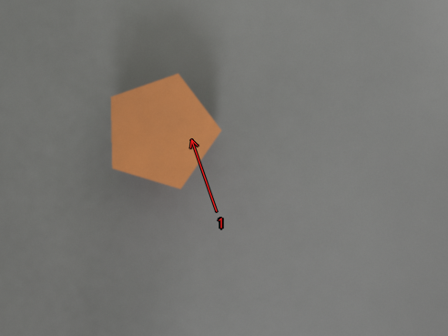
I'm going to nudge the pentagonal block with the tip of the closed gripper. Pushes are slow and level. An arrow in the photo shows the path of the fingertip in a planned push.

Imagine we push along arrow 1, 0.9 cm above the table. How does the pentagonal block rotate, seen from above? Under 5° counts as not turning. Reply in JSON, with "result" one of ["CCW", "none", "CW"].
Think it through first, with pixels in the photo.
The push goes from (216, 211) to (191, 140).
In the photo, it goes mostly up.
The center of mass is at (161, 131).
The push's line passes right of the center of mass.
Pushing up, right of the center of mass, turns it counterclockwise.
Answer: {"result": "CCW"}
